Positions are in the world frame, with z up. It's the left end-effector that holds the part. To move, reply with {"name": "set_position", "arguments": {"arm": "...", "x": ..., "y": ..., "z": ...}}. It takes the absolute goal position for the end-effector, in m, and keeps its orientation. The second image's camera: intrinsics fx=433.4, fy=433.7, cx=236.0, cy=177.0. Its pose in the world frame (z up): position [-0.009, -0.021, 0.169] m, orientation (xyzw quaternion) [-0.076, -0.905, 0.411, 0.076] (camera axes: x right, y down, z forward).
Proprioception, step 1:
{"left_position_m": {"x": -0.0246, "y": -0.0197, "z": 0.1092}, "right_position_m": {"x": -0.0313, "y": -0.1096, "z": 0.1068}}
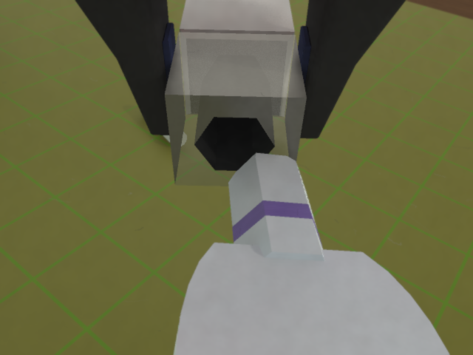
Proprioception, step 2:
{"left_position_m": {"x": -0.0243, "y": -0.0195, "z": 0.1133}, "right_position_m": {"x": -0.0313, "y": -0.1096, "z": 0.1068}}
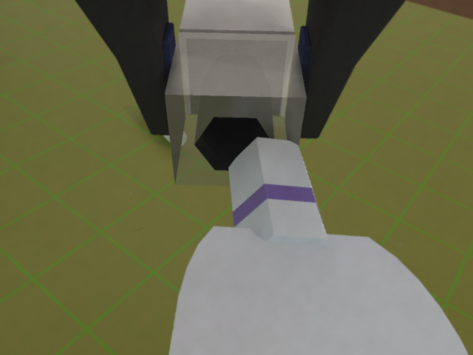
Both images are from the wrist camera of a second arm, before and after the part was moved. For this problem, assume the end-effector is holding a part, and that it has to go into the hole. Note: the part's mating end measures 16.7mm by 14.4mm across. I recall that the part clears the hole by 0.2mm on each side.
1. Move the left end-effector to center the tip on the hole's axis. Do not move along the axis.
{"name": "set_position", "arguments": {"arm": "left", "x": -0.0175, "y": -0.0208, "z": 0.1144}}
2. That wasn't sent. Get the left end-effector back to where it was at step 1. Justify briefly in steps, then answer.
Now at {"x": -0.0243, "y": -0.0195, "z": 0.1133}
Move by {"x": -0.0003, "y": -0.0002, "z": -0.0041}
x: -0.0243 - 0.0003 = -0.0246
y: -0.0195 - 0.0002 = -0.0197
z: 0.1133 - 0.0041 = 0.1092
Final answer: {"name": "set_position", "arguments": {"arm": "left", "x": -0.0246, "y": -0.0197, "z": 0.1092}}
